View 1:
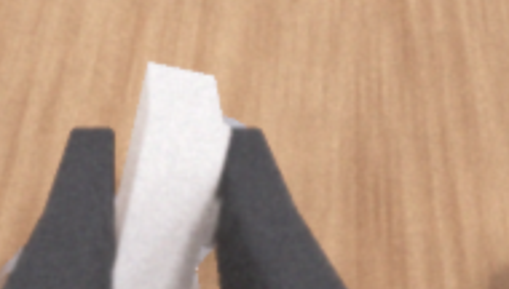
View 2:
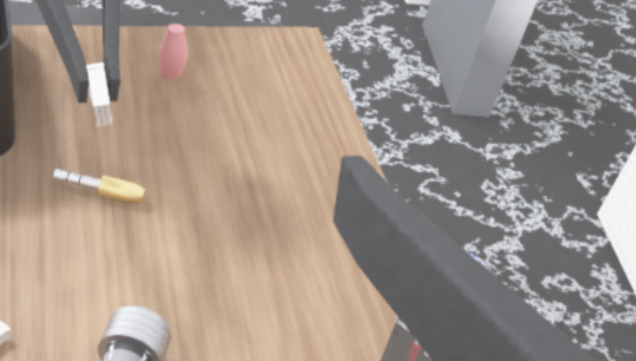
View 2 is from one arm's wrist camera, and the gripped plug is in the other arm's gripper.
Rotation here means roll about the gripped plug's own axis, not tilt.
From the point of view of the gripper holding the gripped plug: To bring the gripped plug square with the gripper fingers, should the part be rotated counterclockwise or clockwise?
Counterclockwise
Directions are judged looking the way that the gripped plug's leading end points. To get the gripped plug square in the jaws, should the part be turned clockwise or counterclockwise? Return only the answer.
Counterclockwise
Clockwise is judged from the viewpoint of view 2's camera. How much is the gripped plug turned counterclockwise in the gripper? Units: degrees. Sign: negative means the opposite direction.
12
